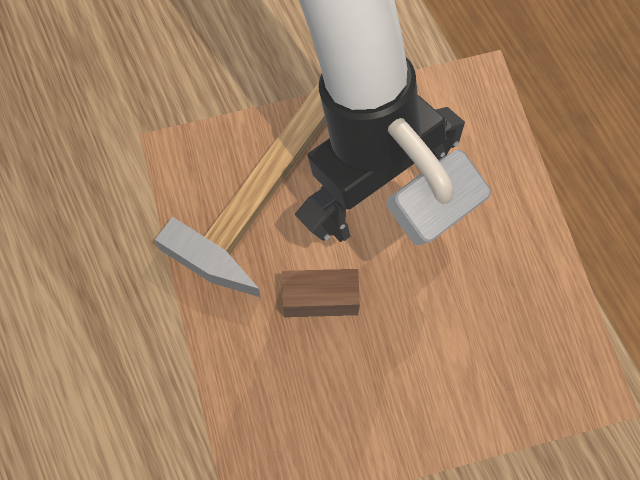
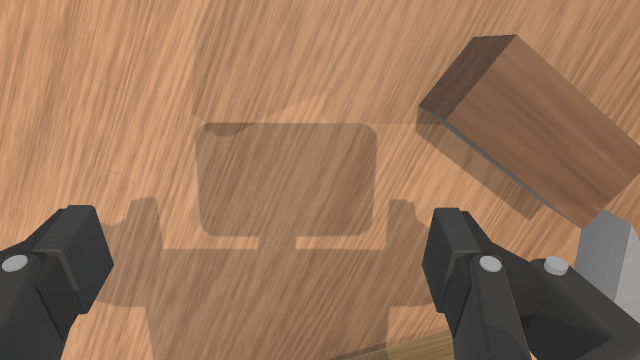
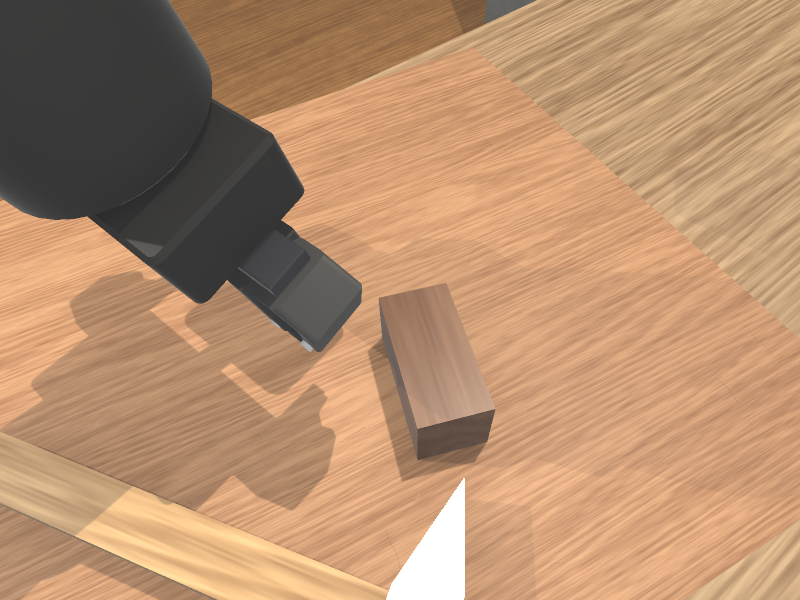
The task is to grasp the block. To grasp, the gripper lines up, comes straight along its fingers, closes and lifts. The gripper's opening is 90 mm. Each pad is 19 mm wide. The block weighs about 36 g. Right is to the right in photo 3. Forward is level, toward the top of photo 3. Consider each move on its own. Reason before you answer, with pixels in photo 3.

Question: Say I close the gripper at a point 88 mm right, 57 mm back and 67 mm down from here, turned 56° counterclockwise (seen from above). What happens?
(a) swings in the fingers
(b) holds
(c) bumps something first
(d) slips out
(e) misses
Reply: Open fingertips: (346, 474) and (535, 418)
Their height above the table: -17 mm
Way in: a finger hits the table at (560, 433).
Answer: c

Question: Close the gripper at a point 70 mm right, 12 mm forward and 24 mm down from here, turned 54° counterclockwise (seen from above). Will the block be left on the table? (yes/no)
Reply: Open fingertips: (304, 287) and (493, 247)
Their height above the table: 26 mm
Way in: clear.
Between the pads: nothing. They close 7 mm to the side of it.
Answer: yes

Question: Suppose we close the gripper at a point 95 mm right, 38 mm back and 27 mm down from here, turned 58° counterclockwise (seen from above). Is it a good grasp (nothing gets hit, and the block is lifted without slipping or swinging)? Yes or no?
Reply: Open fingertips: (357, 397) and (560, 336)
Their height above the table: 22 mm
Way in: clear.
The fingers overlap it by 13 mm from their tips.
Width at the pads: 31 mm
Once gripped, the pads press on it head-on.
Weight: about 36 g
Center of mass: (432, 369)
The pads can hold that.
Answer: Yes

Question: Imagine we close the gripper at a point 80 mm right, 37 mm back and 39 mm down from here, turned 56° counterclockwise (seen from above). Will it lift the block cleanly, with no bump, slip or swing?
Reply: Open fingertips: (324, 405) and (522, 351)
Their height above the table: 10 mm
Way in: clear.
The fingers overlap it by 25 mm from their tips.
Width at the pads: 30 mm
Once gripped, the pads press on it head-on.
Weight: about 36 g
Center of mass: (432, 369)
The pads can hold that.
Answer: Yes.
